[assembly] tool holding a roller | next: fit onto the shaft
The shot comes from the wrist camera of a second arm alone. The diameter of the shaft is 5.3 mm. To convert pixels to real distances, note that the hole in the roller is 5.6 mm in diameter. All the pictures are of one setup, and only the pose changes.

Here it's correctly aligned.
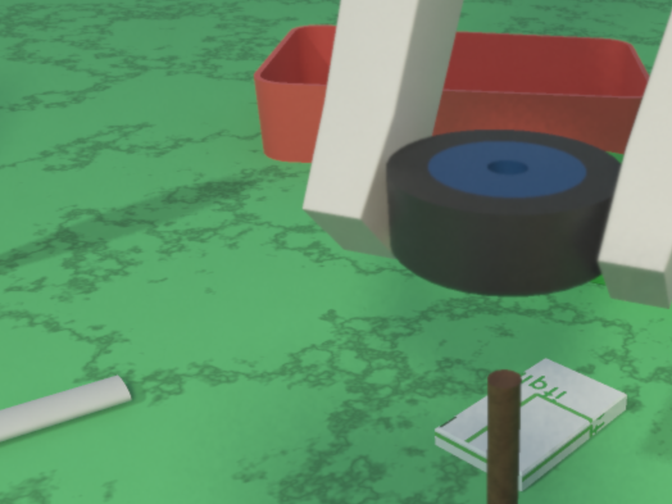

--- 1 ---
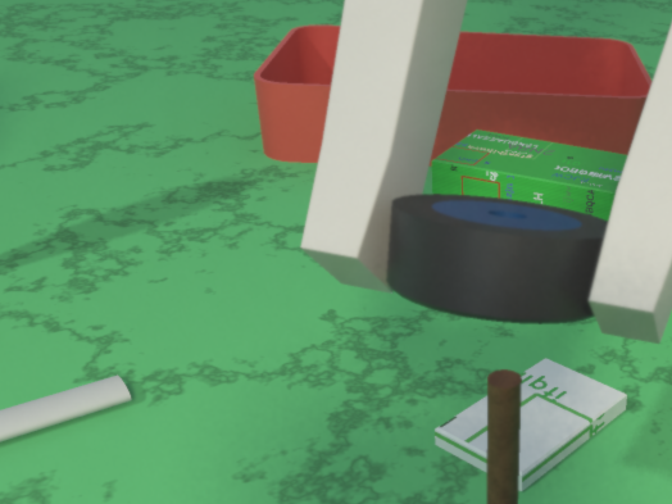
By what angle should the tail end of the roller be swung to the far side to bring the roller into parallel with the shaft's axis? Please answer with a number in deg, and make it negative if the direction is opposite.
-14
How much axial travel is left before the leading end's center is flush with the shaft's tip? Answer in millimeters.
15.2 mm

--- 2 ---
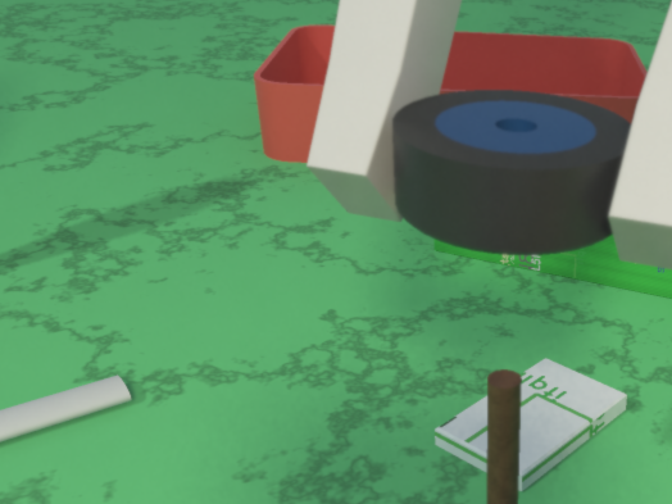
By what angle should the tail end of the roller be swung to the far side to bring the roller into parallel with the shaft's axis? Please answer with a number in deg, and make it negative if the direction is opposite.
0
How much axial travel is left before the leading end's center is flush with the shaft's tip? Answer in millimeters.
28.3 mm

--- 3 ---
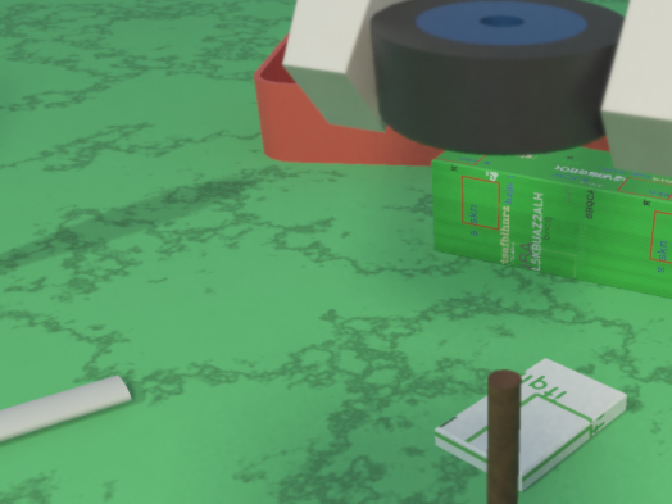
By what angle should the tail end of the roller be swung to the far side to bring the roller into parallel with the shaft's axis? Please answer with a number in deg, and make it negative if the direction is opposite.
2
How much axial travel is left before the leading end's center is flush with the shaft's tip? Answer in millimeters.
41.4 mm

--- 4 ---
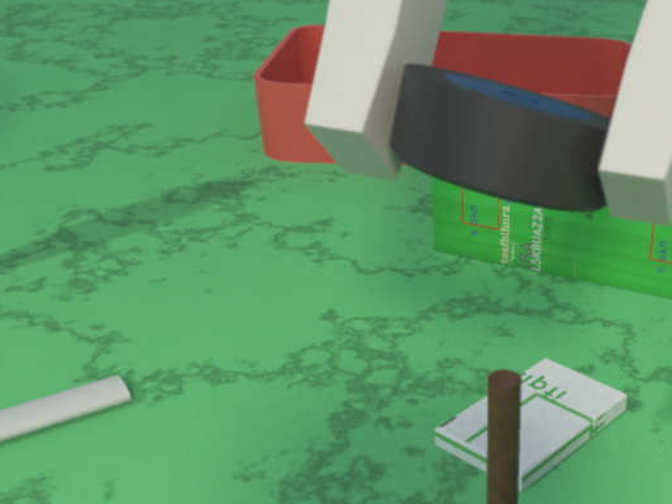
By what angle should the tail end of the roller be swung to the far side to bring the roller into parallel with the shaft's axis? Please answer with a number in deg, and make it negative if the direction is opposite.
-11
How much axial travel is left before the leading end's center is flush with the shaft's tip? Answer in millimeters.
30.1 mm

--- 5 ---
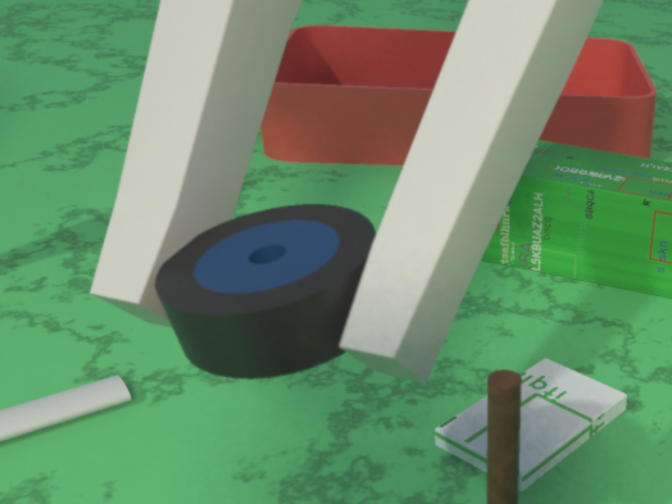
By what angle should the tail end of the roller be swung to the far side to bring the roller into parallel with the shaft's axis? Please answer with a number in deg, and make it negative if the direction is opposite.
3
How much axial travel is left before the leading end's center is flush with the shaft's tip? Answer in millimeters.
5.0 mm

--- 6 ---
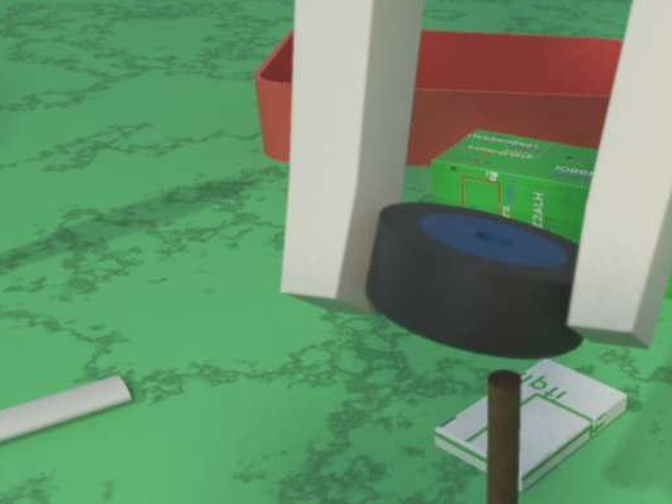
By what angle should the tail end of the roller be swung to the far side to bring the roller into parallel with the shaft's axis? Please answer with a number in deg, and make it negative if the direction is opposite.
-10
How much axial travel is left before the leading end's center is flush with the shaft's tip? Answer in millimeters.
12.4 mm

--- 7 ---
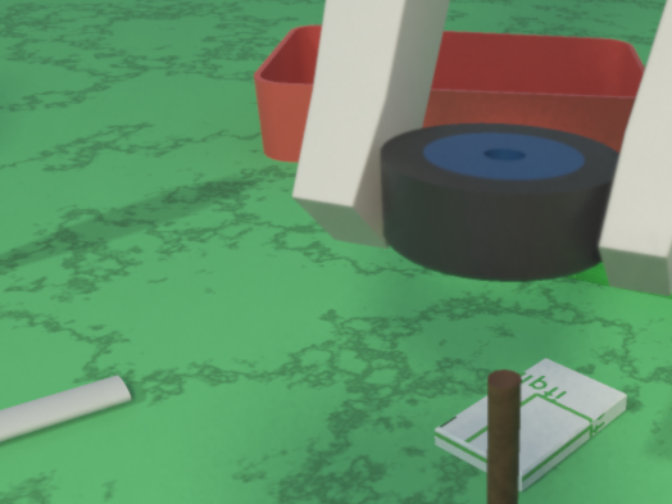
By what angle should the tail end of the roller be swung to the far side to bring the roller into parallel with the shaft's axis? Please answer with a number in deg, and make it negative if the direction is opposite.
-3
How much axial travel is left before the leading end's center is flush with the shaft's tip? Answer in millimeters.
24.9 mm
